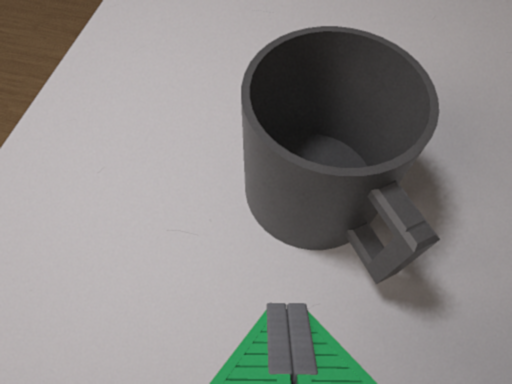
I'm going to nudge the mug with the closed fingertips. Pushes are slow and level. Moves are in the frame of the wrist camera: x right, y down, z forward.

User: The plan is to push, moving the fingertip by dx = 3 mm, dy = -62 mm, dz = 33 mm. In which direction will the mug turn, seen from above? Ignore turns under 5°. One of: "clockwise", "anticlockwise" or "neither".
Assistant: clockwise
